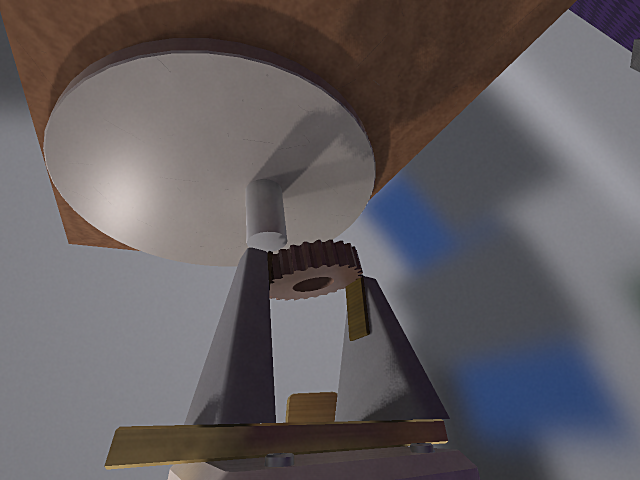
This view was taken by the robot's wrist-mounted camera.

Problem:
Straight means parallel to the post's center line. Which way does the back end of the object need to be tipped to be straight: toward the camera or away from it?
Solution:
The back end needs to be tipped toward the camera.
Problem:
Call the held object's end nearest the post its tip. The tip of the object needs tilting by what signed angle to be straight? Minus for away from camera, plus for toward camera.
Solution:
-4°
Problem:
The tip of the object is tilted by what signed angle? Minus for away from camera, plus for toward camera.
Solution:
+4°
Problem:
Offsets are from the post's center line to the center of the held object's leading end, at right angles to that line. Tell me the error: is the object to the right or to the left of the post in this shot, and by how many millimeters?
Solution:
To the right, 13.7 millimeters
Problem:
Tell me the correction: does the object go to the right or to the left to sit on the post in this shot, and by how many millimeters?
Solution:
To the left, 13.7 millimeters
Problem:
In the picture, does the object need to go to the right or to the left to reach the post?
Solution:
It needs to go to the left.
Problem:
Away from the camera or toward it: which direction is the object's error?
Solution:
Away from the camera.
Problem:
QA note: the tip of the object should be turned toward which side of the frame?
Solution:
Right
